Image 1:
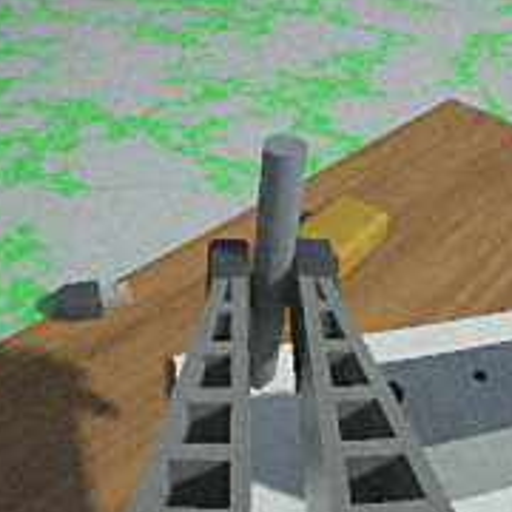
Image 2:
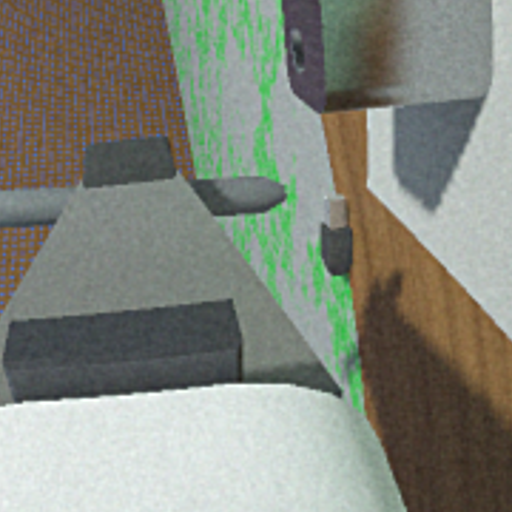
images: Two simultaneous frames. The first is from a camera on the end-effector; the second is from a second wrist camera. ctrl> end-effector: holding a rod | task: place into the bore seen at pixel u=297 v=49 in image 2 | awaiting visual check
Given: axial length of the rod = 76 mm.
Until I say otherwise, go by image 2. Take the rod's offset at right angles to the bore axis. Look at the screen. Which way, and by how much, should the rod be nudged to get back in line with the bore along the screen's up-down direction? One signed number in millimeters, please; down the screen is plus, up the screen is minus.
-32.9 mm
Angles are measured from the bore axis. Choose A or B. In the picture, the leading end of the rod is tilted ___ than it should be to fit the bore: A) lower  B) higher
A
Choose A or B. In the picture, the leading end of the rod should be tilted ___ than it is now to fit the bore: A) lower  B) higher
B
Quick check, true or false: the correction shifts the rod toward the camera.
True
